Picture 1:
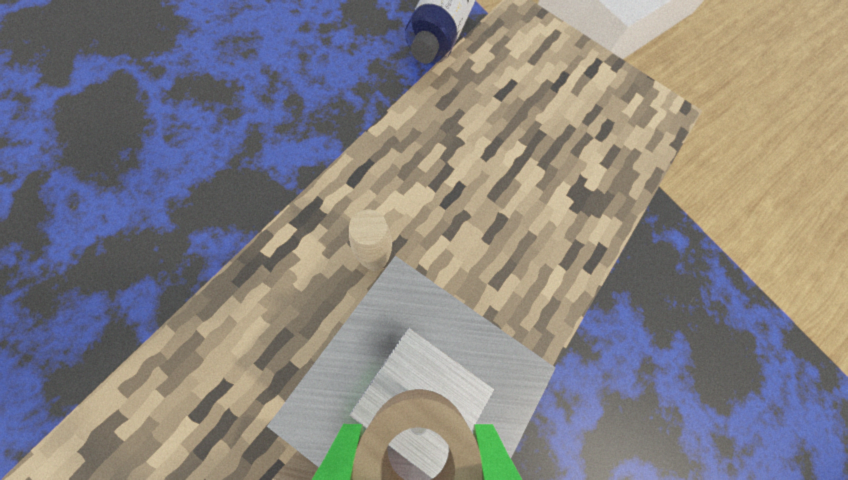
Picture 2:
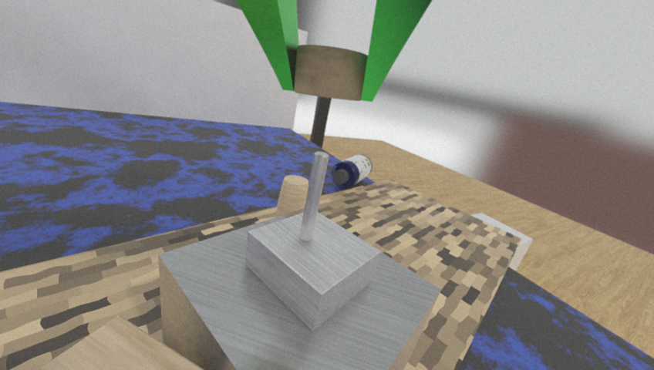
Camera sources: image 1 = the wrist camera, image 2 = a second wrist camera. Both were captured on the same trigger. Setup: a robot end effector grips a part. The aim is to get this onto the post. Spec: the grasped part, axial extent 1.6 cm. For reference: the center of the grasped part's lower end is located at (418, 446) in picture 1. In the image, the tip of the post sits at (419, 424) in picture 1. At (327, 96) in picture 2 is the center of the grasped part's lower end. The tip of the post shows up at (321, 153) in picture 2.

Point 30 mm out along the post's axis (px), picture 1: (428, 454)
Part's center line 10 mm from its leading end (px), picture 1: (417, 459)
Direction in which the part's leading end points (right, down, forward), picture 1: [-0.03, 0.31, 0.95]
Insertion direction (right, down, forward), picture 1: [-0.11, 0.30, 0.95]
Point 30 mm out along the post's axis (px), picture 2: (336, 80)
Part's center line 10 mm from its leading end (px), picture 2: (330, 69)
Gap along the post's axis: 24 mm
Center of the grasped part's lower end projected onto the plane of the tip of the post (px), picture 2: (317, 152)
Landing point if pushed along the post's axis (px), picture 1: (412, 424)
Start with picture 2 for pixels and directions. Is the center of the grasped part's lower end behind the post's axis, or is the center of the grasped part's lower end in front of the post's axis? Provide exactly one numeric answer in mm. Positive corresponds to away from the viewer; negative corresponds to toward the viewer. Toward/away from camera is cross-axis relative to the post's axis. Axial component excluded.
0
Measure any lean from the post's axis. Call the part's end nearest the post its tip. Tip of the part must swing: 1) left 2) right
1
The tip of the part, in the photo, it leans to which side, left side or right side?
right
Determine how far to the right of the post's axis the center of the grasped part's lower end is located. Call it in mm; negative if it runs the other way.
-2
